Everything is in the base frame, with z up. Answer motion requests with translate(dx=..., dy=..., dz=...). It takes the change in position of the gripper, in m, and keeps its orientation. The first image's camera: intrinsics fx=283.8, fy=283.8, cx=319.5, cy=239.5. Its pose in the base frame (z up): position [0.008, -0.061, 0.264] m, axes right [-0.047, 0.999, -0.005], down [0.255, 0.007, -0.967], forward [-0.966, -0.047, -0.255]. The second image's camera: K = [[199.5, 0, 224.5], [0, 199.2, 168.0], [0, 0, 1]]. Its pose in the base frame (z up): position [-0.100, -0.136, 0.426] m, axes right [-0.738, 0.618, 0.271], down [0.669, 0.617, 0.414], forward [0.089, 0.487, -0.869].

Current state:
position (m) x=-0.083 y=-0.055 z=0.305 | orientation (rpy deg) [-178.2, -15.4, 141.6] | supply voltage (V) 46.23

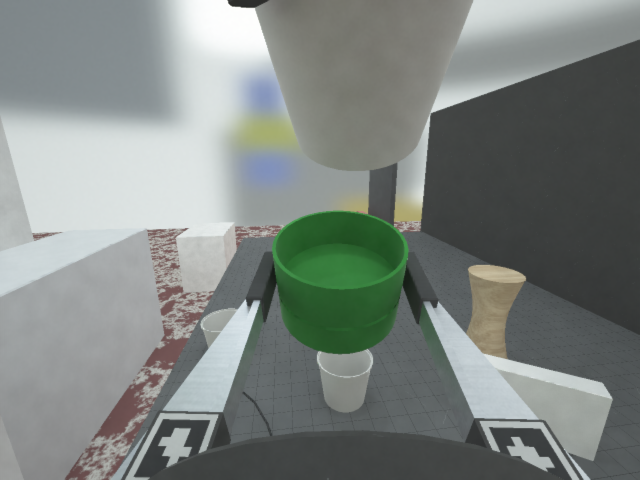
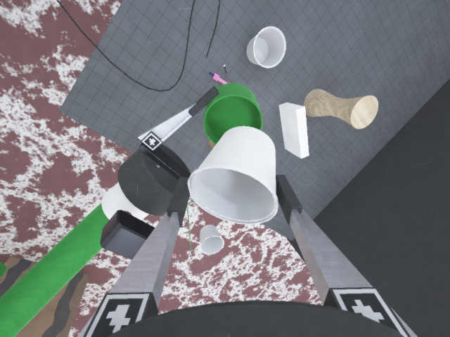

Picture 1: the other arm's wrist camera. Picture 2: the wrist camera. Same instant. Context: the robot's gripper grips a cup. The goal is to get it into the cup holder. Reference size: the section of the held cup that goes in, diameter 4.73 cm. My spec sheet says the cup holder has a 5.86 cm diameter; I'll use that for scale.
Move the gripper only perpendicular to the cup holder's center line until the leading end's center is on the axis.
translate(dx=0.007, dy=-0.006, dz=-0.002)
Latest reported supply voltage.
46.23 V
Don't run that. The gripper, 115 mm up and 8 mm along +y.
translate(dx=0.000, dy=0.008, dz=0.115)
